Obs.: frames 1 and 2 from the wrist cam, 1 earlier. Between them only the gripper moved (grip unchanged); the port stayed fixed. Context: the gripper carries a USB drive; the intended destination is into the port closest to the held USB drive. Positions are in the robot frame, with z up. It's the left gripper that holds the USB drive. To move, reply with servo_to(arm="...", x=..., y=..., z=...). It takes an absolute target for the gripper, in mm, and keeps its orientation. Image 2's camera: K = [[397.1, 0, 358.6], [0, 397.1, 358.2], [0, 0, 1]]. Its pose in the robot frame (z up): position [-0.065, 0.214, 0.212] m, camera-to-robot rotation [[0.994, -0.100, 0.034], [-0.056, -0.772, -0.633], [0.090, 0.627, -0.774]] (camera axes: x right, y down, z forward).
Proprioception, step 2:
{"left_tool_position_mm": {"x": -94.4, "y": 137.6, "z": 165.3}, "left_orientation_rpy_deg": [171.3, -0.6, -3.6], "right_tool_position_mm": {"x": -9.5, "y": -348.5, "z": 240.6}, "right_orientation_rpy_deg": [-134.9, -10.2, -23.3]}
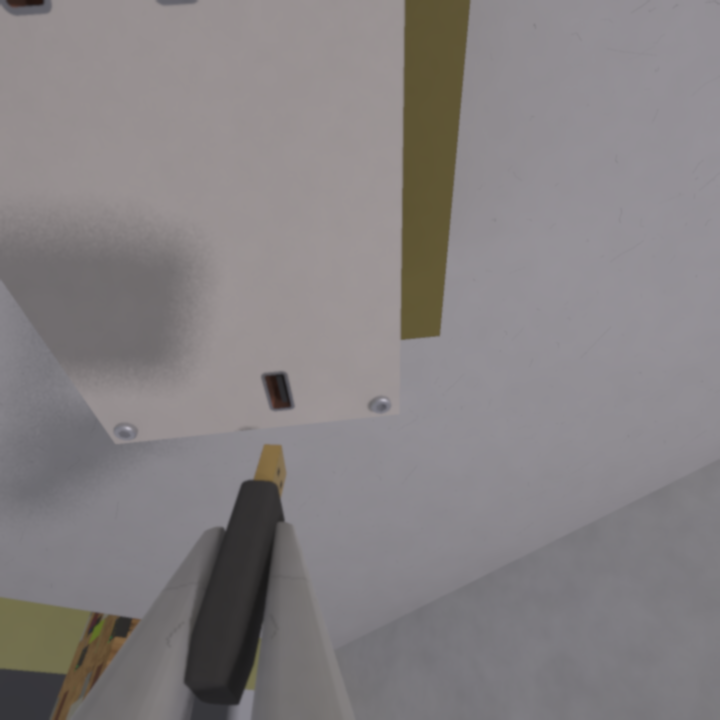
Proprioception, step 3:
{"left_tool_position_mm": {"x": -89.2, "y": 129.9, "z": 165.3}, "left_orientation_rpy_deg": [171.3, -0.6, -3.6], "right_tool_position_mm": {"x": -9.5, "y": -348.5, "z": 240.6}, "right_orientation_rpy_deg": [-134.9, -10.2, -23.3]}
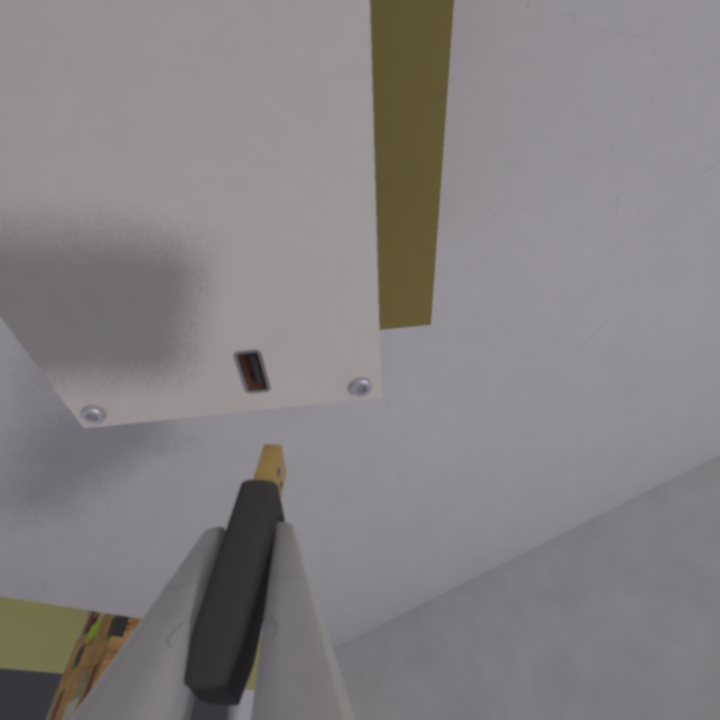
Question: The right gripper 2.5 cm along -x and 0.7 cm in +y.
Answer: servo_to(arm="right", x=-34.5, y=-341.5, z=240.6)
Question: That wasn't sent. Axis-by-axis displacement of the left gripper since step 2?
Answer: {"x": 5.2, "y": -7.7, "z": 0.0}
